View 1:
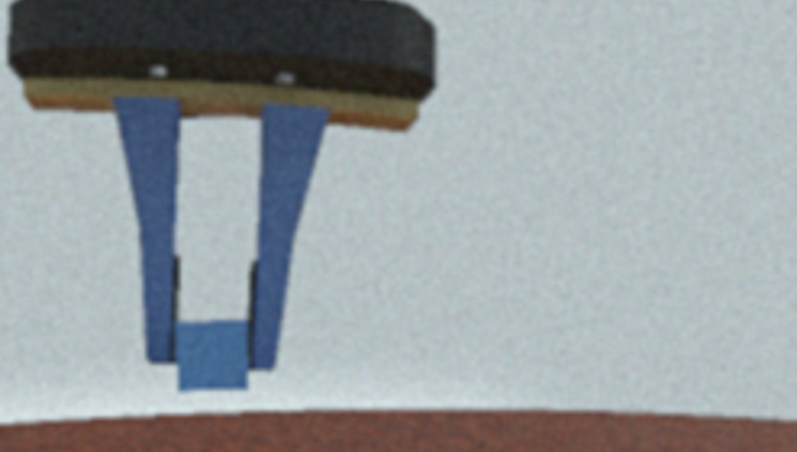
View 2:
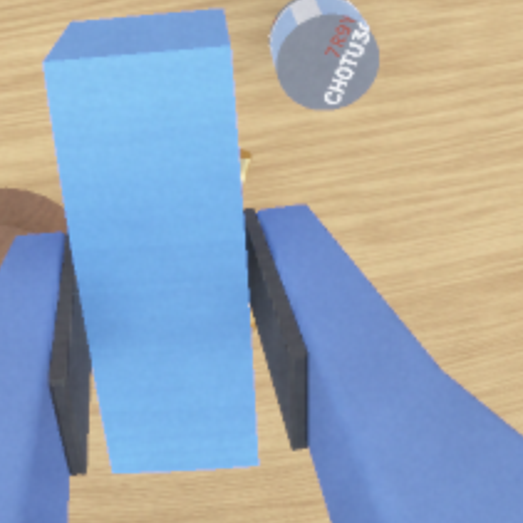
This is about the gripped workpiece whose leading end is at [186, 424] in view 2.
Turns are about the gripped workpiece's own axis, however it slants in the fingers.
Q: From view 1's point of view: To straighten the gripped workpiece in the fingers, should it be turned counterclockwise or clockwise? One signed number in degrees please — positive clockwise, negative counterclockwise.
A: 5.1

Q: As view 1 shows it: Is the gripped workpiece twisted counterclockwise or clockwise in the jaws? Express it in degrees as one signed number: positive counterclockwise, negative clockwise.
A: 5.1

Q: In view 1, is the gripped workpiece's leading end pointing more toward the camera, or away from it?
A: Toward
